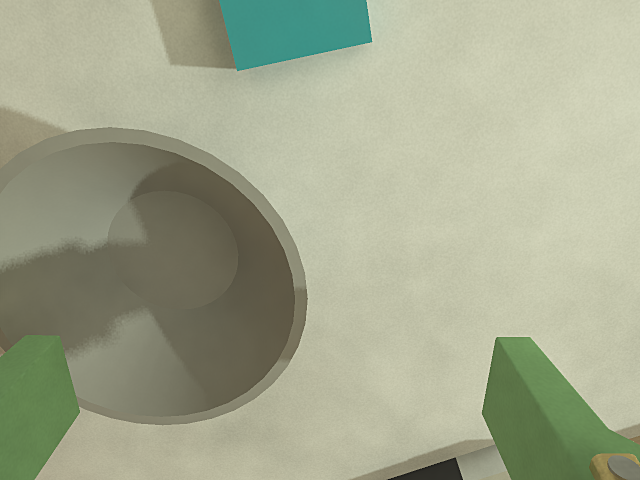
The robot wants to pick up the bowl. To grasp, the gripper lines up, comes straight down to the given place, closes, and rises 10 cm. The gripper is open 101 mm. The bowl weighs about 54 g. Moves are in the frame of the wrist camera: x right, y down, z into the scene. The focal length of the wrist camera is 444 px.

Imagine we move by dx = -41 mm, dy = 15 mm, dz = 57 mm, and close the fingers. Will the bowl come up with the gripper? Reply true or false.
false

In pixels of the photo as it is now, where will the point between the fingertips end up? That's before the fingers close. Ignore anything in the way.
(183, 369)

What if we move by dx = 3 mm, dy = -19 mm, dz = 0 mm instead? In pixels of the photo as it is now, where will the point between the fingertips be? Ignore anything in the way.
(290, 296)

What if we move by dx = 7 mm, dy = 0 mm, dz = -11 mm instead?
(304, 392)

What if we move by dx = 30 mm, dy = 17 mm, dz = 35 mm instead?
(382, 396)

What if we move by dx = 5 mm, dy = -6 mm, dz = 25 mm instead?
(304, 331)

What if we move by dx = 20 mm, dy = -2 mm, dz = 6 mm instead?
(360, 362)
